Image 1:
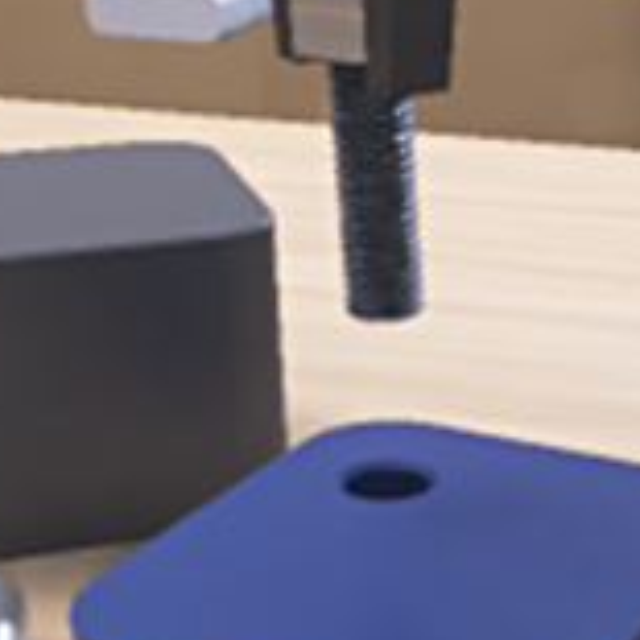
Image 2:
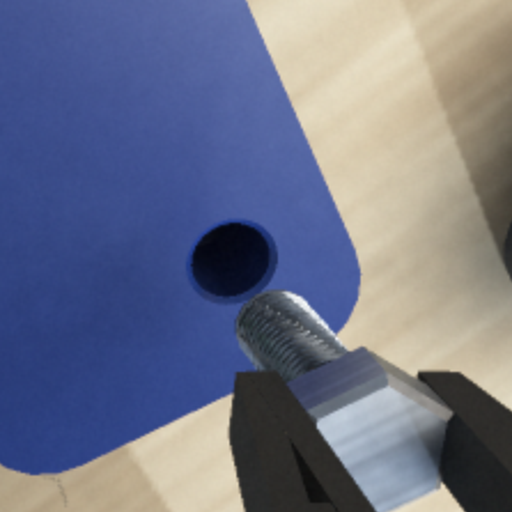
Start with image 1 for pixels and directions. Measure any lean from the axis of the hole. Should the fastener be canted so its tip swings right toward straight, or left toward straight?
Left
